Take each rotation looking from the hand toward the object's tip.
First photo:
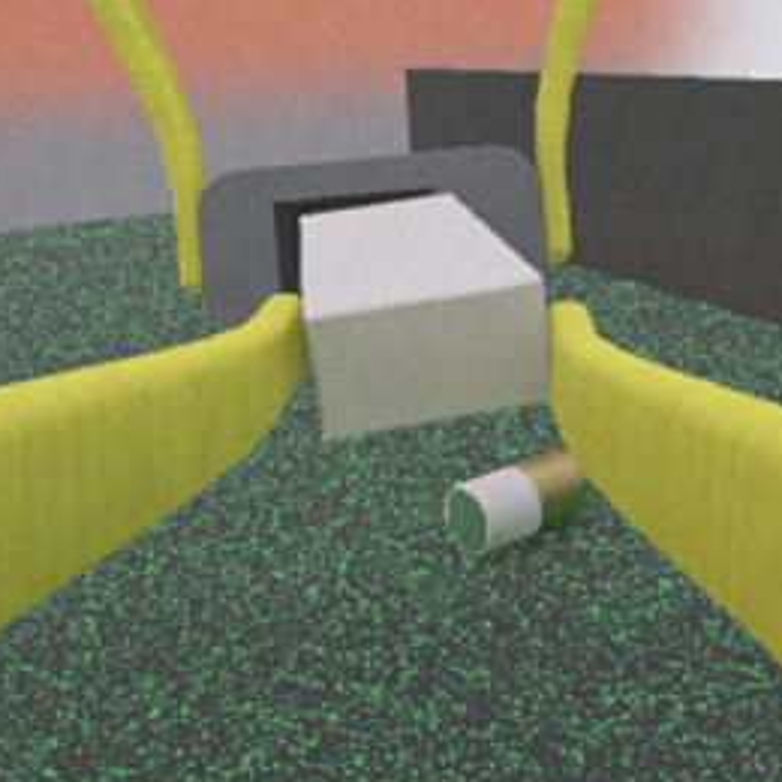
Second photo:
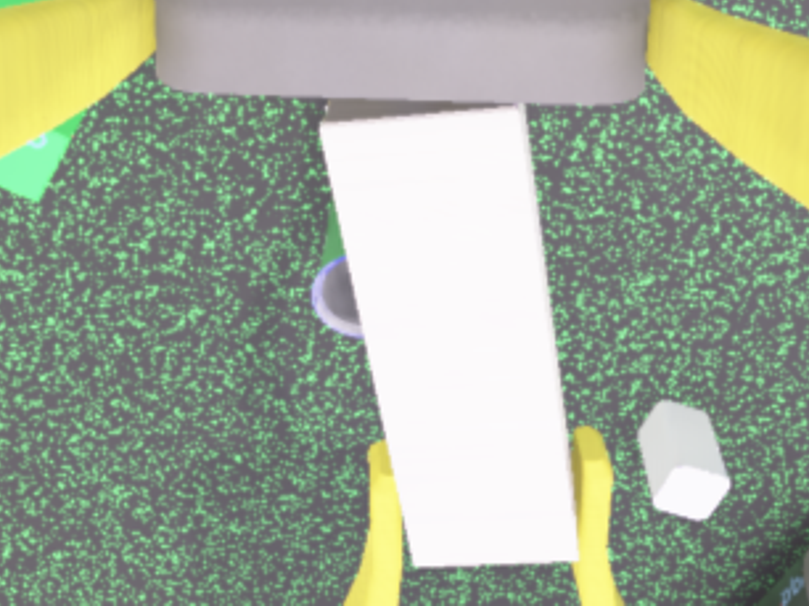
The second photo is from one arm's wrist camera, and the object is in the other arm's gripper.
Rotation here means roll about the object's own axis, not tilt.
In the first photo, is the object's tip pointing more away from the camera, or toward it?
away
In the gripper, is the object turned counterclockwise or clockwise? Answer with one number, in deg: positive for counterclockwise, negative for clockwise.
9
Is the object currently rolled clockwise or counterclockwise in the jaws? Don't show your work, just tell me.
counterclockwise
